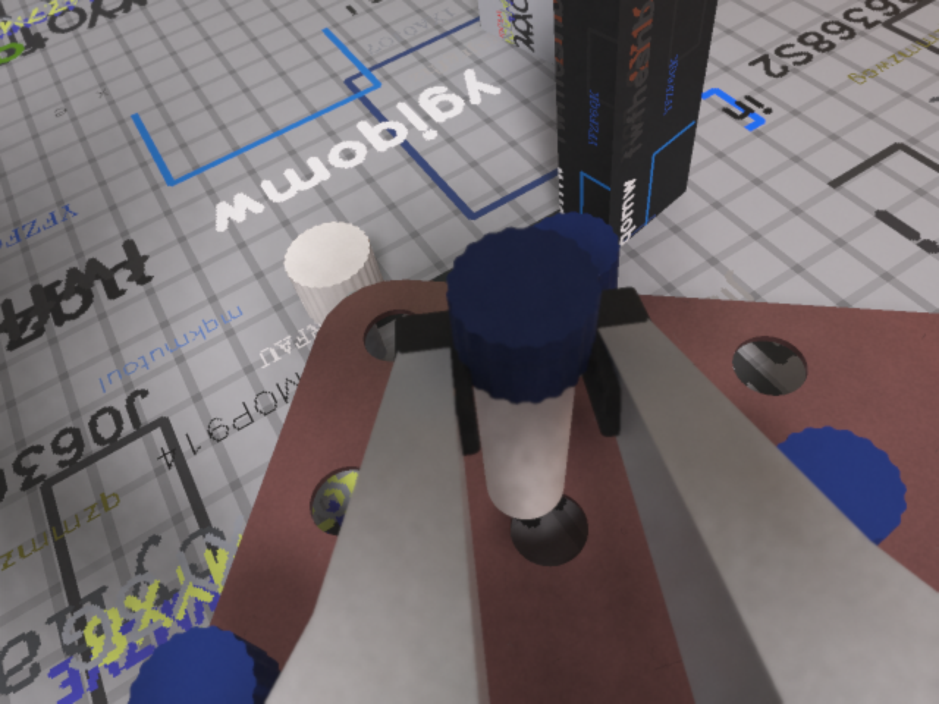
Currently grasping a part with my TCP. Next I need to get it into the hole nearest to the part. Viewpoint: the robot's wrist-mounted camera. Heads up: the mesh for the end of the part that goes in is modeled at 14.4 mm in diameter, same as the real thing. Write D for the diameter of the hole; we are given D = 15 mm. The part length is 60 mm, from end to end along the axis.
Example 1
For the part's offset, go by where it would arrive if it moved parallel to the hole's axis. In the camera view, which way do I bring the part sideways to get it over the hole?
To the right
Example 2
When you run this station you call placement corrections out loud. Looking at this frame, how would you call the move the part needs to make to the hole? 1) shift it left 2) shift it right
2
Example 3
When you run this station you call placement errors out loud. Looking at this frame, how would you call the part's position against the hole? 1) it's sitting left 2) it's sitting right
1
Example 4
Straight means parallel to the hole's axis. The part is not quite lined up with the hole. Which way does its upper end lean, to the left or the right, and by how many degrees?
To the right, 3°
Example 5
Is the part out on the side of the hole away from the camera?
Yes
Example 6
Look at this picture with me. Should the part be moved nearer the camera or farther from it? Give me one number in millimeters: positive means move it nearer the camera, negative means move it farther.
+5.8 mm
